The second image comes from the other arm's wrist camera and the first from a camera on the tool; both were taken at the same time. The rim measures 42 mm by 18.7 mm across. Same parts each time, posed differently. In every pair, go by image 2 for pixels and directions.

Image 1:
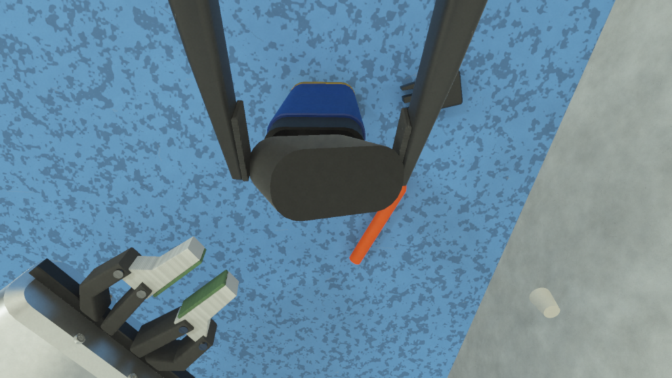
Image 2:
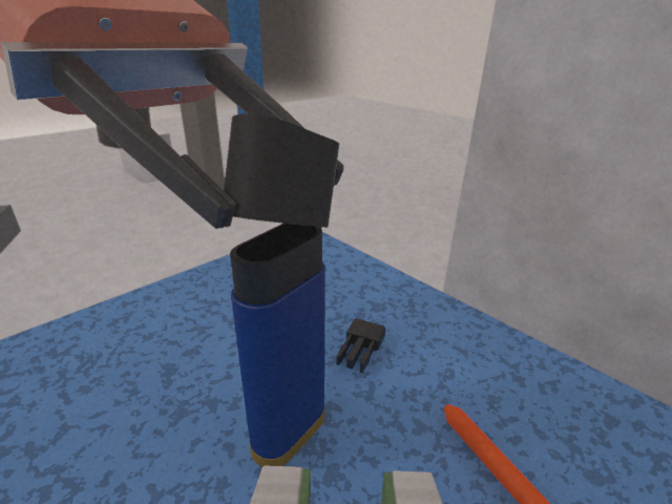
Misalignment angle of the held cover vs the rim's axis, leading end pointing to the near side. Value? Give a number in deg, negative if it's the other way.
23

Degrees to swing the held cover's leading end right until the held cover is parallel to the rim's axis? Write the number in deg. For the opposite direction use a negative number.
10

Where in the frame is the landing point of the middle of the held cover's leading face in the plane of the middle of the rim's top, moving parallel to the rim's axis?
x=279, y=244

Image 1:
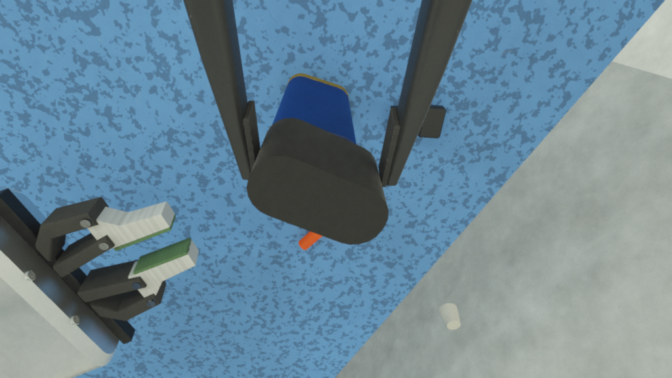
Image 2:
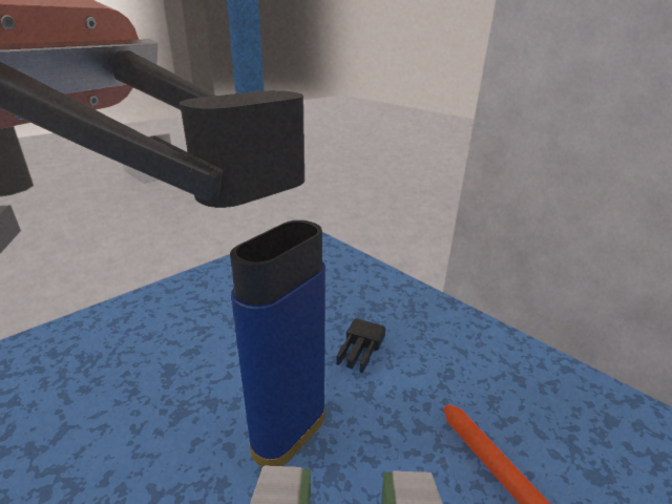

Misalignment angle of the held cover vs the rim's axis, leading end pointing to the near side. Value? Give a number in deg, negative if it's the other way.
0

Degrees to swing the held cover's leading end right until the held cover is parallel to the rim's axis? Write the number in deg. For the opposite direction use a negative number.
0

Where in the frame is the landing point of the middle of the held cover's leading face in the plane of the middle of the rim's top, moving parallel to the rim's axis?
x=256, y=230

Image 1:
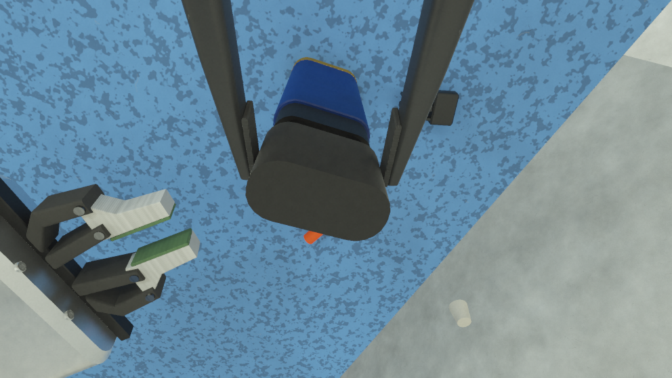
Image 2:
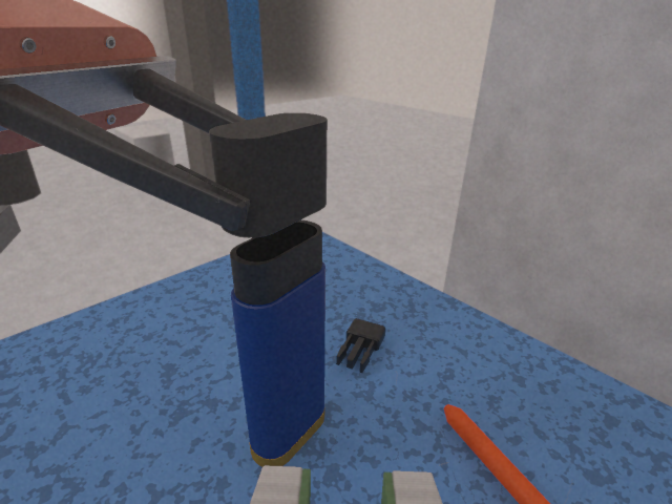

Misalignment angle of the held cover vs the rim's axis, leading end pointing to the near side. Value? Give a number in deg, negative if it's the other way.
0

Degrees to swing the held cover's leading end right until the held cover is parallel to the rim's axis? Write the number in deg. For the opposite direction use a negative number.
0

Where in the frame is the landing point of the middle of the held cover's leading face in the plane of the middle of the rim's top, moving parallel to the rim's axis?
x=278, y=240

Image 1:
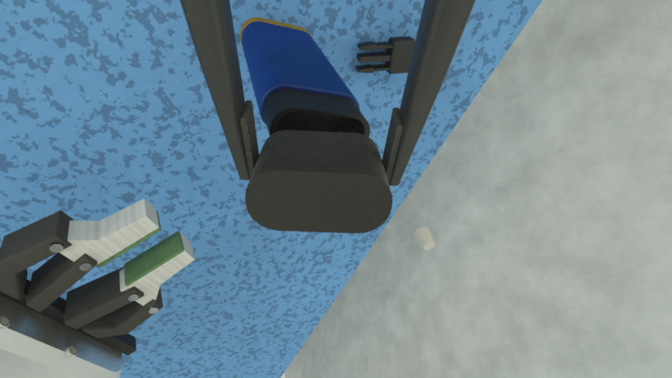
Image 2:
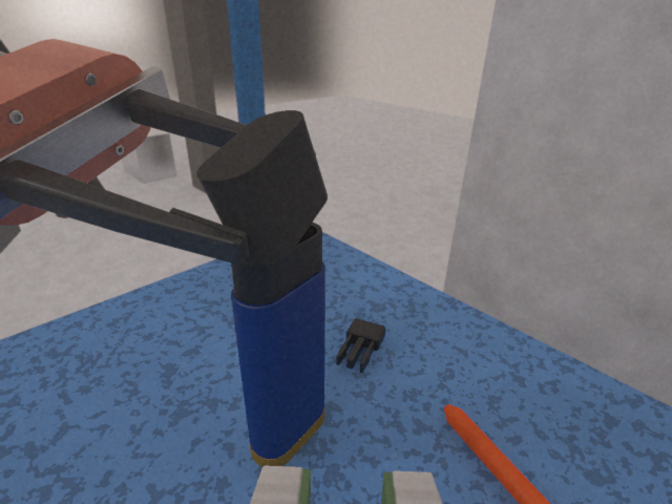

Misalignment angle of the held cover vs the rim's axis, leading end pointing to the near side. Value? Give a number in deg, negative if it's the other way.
-8

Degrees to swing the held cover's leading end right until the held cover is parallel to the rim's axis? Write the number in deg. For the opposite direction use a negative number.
-16

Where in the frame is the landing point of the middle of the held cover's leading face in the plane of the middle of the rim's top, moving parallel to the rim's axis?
x=286, y=245

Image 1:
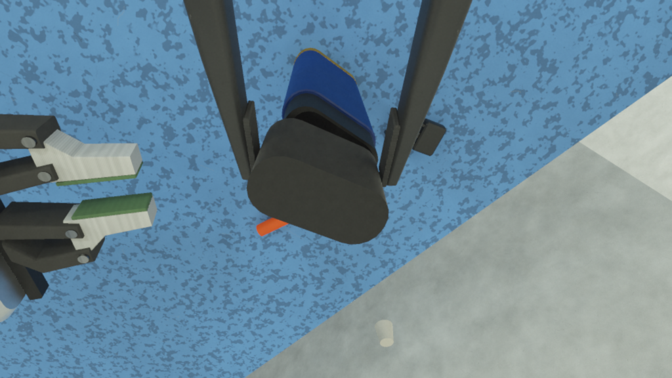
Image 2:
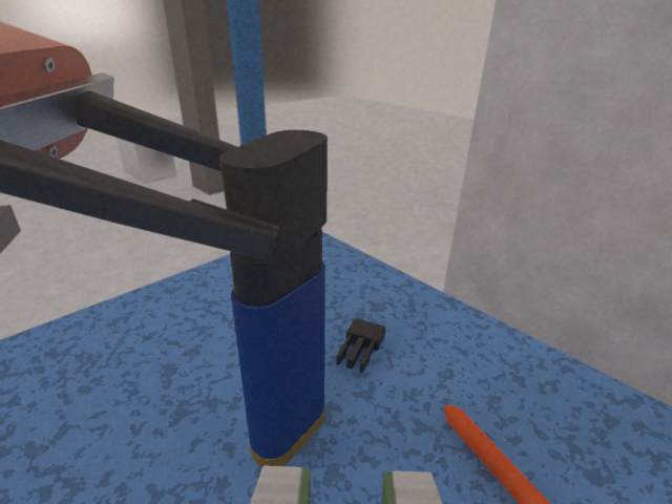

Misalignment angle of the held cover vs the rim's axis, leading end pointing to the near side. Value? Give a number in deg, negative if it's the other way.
-1

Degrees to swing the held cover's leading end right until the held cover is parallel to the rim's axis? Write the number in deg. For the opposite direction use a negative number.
-1

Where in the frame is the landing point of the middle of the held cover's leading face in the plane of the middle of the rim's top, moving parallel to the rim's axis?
x=283, y=245

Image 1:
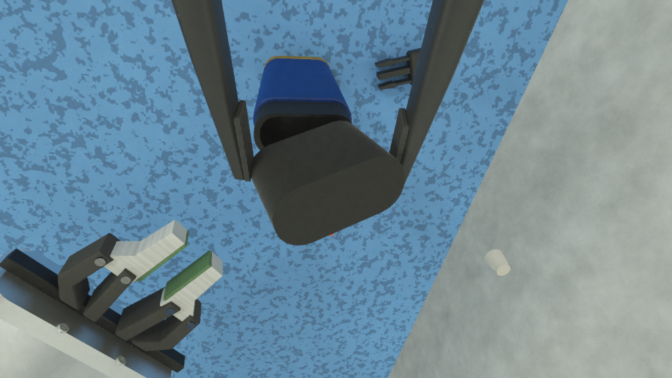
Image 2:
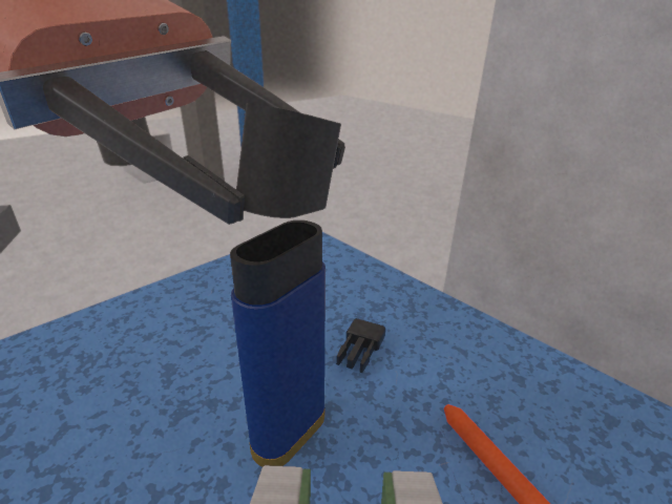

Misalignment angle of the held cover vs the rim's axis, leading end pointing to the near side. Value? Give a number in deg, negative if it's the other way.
12

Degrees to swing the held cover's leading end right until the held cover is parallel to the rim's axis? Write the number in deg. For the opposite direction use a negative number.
11

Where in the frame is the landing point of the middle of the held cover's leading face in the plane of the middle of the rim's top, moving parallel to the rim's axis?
x=285, y=242
